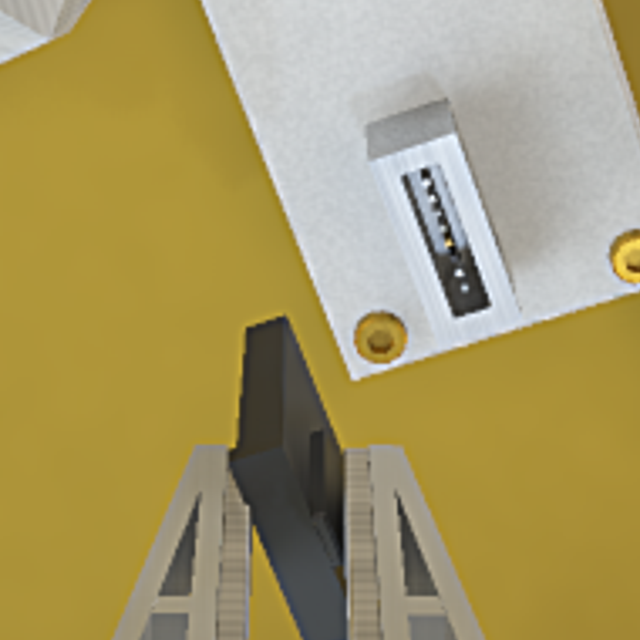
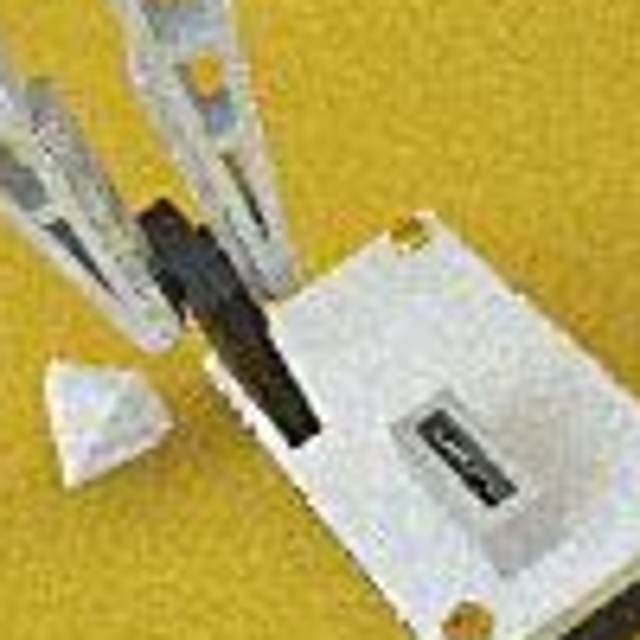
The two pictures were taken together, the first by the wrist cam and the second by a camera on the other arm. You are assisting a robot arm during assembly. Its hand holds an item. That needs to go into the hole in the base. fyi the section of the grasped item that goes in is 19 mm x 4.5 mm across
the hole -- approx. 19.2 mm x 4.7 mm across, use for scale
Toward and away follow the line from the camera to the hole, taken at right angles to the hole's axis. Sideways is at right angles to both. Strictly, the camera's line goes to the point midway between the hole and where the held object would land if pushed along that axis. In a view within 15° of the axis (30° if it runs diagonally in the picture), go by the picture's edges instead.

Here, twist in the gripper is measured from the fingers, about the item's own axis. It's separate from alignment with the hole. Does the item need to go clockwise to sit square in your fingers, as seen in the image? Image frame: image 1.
Yes
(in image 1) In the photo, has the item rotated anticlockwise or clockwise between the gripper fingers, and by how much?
It has rotated 20° anticlockwise between the fingers.
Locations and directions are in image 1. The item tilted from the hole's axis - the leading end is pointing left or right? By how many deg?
0°
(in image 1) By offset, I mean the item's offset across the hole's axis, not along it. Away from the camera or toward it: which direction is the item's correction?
Toward the camera.
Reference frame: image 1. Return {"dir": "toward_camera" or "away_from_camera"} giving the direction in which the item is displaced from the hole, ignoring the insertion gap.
{"dir": "away_from_camera"}
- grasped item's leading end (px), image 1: (298, 400)
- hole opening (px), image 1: (446, 242)
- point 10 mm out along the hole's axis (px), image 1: (454, 283)
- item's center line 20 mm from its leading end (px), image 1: (296, 519)
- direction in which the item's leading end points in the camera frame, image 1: [0.02, -0.30, 0.95]
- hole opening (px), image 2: (464, 457)
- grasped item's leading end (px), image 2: (273, 397)
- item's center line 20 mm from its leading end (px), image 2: (203, 282)
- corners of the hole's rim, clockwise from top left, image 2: (412, 427), (441, 407), (520, 489), (489, 511)
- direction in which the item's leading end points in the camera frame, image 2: [0.33, 0.59, 0.74]
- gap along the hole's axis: 27 mm
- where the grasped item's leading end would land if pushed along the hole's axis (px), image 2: (350, 526)
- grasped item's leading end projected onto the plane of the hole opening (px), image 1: (298, 274)
